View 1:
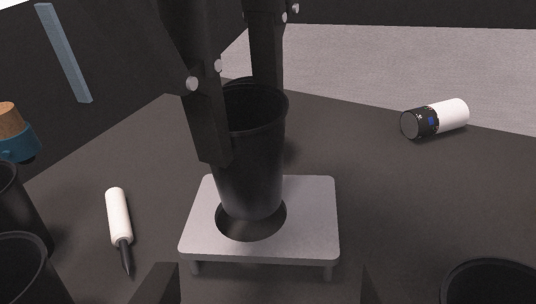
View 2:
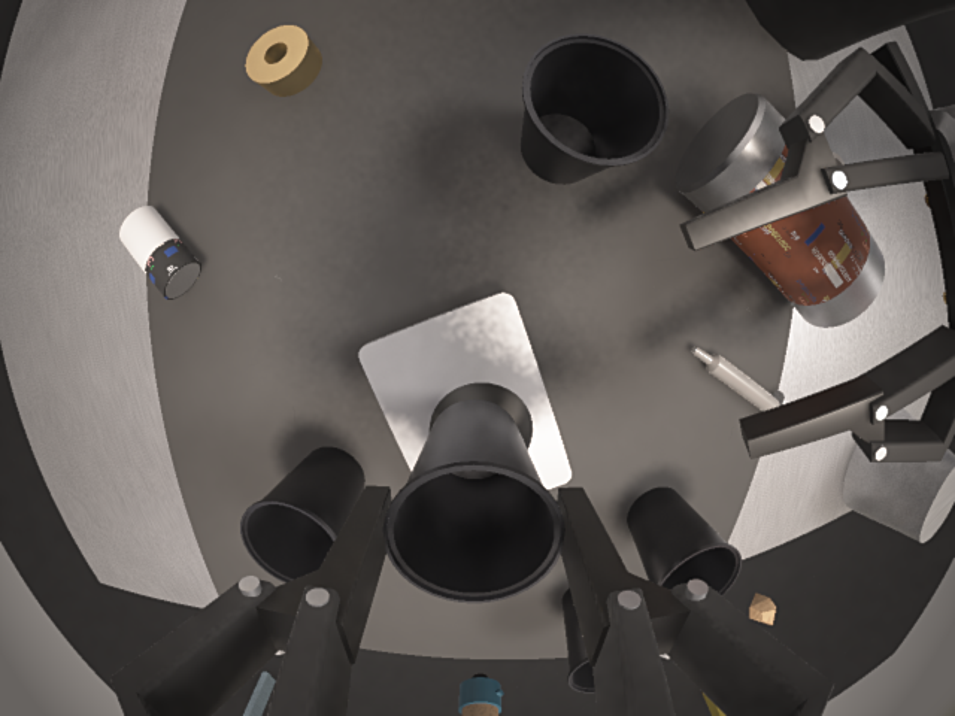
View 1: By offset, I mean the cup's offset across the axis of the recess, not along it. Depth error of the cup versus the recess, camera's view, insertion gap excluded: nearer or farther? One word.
farther
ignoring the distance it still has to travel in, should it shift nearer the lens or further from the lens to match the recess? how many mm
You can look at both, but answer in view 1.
nearer the lens, 2.0 mm
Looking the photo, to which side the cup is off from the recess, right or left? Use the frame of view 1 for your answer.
Right
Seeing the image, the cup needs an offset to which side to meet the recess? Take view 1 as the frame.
The left
